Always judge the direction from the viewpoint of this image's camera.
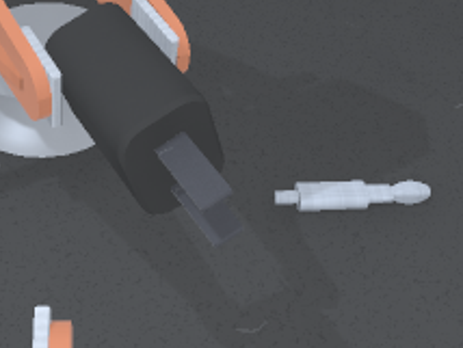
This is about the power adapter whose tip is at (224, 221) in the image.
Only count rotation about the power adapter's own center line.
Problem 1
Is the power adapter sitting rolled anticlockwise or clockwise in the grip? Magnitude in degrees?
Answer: Anticlockwise, 19°
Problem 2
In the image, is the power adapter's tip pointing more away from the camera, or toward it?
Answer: Toward
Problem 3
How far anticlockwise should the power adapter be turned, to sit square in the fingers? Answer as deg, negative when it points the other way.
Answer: -19
